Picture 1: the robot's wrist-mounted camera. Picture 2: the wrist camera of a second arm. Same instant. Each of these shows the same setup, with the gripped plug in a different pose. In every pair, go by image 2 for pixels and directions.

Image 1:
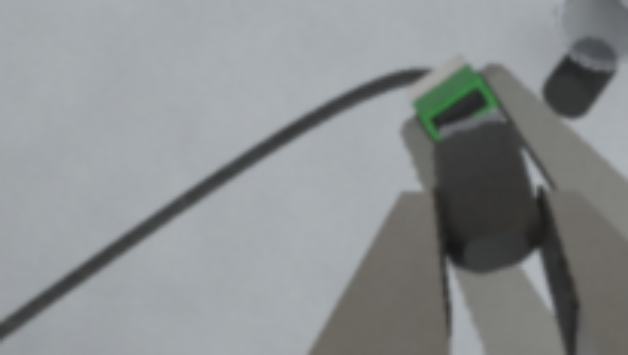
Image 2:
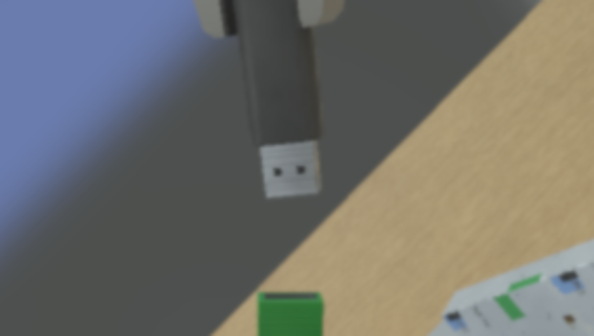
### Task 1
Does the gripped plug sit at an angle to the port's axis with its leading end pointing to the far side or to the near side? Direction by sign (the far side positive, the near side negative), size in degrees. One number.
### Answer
1

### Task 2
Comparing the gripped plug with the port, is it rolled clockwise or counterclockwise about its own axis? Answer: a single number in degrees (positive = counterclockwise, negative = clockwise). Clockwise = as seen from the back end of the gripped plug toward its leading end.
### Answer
-15

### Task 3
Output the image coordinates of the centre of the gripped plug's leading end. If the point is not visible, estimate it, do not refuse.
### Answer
[293, 193]

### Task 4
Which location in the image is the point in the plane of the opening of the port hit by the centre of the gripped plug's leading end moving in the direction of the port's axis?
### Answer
[290, 292]

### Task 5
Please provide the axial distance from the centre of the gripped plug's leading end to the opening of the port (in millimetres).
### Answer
23

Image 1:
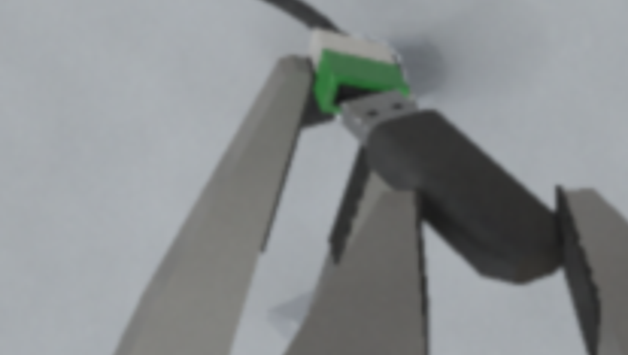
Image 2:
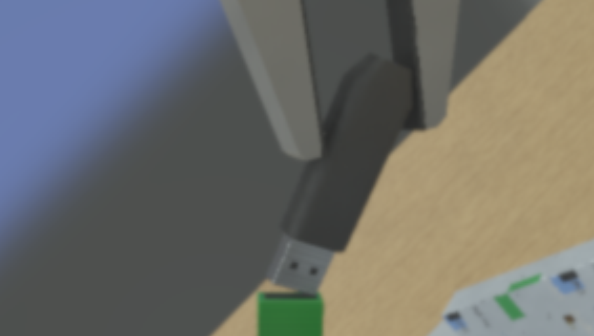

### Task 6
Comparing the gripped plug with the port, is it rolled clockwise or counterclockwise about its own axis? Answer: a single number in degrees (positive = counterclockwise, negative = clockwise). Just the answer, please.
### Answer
17

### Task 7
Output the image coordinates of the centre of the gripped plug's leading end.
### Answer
[290, 286]

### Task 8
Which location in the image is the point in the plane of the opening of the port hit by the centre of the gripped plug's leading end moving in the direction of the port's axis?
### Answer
[290, 296]

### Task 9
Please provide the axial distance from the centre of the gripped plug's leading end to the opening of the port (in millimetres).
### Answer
2
